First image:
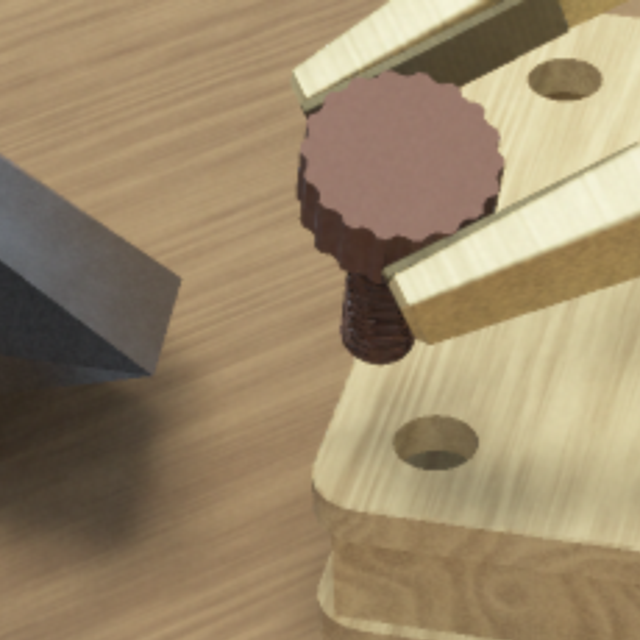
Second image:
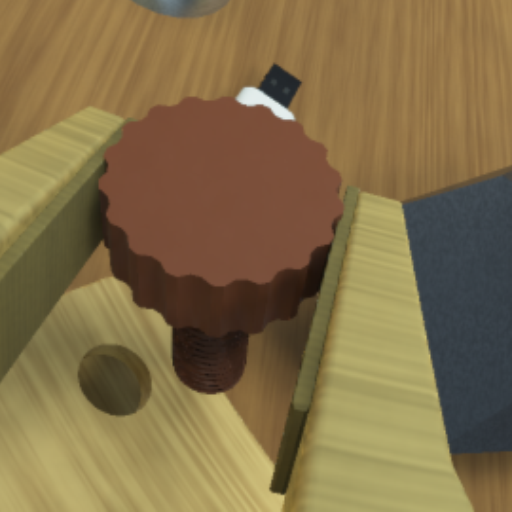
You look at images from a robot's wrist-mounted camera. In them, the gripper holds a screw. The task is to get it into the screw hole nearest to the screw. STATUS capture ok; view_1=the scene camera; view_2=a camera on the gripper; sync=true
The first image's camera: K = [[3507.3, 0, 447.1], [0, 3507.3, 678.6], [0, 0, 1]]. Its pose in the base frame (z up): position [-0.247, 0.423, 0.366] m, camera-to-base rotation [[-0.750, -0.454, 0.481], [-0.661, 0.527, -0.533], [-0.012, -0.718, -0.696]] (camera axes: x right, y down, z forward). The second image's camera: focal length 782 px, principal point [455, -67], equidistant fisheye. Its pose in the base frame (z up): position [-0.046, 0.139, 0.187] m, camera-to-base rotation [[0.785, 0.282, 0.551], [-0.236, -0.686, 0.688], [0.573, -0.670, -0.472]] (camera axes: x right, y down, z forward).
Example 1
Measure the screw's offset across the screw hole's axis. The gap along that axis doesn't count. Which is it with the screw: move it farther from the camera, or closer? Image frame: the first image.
Move it closer to the camera, 6.8 mm.
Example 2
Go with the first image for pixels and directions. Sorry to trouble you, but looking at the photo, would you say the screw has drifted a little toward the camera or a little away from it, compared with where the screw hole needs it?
away
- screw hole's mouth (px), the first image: [435, 442]
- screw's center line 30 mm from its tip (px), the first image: [396, 200]
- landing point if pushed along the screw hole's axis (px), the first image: [380, 409]
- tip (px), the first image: [378, 334]
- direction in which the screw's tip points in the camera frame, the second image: [-0.26, 0.84, 0.48]
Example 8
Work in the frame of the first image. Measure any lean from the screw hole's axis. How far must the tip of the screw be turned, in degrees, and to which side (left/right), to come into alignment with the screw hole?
5 degrees, right
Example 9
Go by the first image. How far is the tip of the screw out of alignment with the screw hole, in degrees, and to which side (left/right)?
5 degrees, left
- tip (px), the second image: [208, 363]
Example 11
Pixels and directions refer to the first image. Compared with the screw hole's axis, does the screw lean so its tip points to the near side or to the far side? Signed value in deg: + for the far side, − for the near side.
20
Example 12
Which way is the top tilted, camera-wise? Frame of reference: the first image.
Toward the camera.
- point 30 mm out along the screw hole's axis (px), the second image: [180, 315]
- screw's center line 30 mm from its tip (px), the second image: [217, 238]
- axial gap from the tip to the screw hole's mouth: 12.5 mm
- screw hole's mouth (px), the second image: [115, 379]
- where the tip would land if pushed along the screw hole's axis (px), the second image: [179, 385]
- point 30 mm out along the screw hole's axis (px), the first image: [432, 254]
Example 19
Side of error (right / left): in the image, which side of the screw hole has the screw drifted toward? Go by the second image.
Right
